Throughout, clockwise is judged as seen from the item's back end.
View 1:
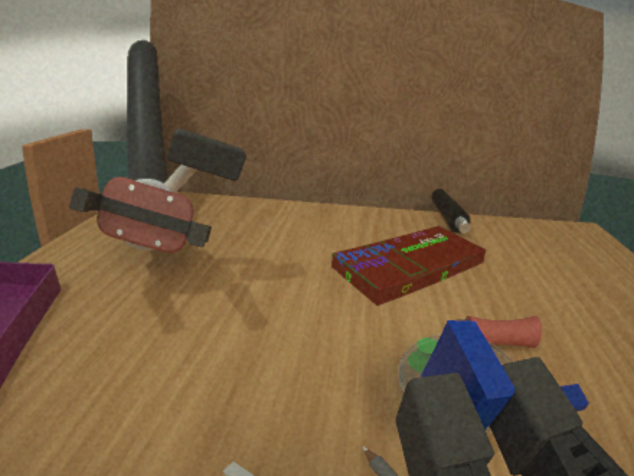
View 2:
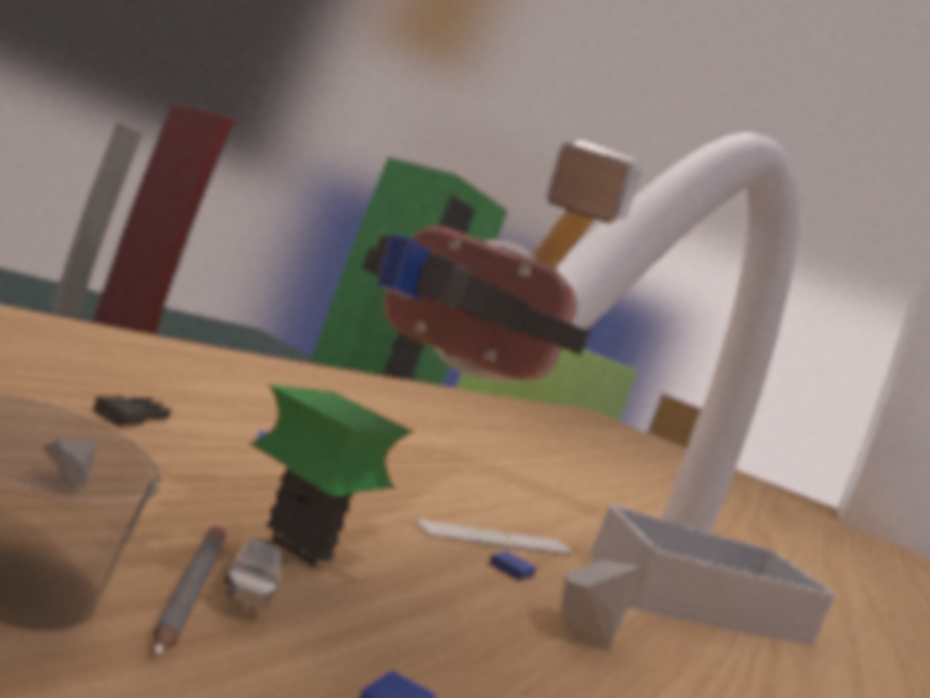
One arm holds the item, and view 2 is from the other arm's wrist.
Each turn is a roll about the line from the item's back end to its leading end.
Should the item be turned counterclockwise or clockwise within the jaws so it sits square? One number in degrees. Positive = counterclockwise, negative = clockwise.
8.0
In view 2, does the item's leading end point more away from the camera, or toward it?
toward
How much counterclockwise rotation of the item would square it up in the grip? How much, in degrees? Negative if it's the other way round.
8.0
